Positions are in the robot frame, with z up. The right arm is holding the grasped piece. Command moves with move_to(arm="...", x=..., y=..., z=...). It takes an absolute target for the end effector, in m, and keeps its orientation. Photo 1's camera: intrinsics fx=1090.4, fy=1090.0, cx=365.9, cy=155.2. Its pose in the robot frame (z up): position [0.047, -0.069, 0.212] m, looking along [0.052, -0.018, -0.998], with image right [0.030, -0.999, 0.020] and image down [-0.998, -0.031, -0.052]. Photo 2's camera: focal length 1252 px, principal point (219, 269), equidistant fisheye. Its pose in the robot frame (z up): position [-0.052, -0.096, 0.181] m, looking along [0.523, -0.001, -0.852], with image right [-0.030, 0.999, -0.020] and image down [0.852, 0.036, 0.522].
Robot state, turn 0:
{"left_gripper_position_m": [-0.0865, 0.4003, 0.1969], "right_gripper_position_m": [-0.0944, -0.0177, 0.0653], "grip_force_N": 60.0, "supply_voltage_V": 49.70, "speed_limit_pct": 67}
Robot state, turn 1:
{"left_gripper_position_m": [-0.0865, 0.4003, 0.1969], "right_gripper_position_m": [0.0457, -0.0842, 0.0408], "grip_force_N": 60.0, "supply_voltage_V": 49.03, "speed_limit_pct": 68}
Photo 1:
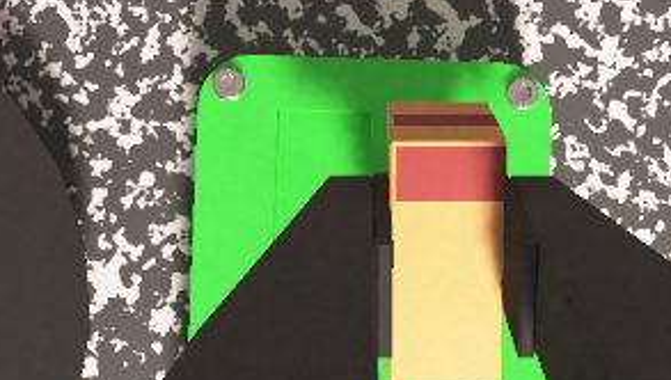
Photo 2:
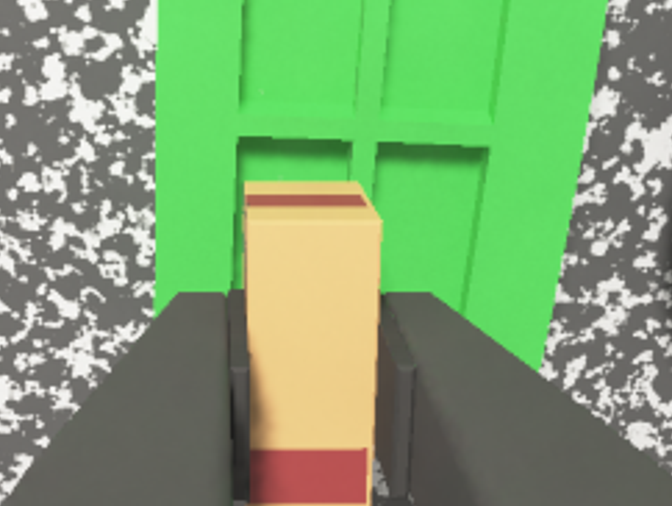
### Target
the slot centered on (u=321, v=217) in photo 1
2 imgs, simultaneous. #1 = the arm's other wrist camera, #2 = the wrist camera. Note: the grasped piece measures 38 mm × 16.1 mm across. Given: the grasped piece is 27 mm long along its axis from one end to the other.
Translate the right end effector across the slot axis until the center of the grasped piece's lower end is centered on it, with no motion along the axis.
move_to(arm="right", x=0.0443, y=-0.0650, z=0.0408)
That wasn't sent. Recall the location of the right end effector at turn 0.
[-0.0944, -0.0177, 0.0653]
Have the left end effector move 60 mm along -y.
move_to(arm="left", x=-0.0865, y=0.3403, z=0.1969)
